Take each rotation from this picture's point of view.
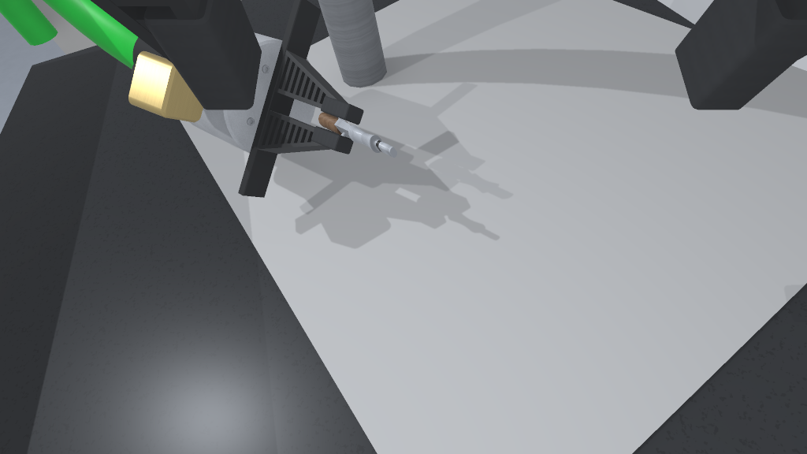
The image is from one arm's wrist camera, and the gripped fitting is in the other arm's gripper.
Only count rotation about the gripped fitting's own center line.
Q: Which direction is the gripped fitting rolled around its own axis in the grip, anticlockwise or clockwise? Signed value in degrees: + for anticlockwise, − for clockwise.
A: -22
